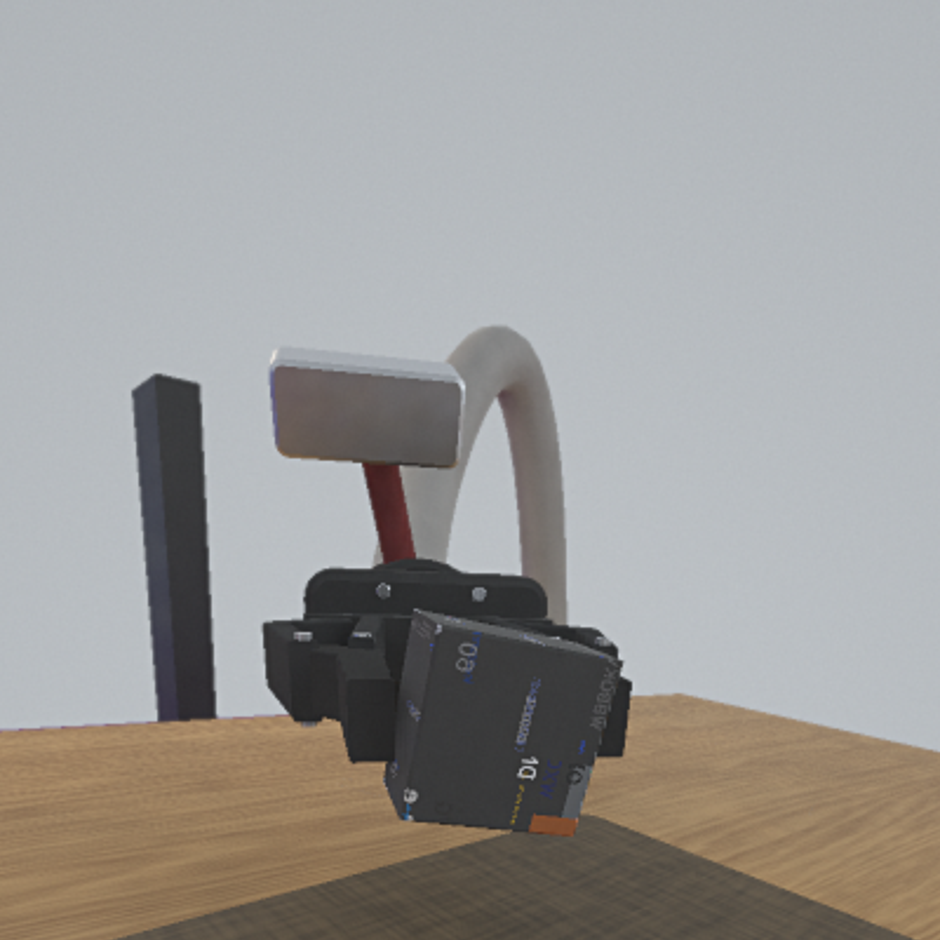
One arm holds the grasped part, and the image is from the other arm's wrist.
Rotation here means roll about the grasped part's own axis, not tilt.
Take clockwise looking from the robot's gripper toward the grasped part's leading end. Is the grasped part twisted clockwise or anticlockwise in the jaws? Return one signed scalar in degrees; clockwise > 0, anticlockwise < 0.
-10.3

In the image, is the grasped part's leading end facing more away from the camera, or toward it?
toward
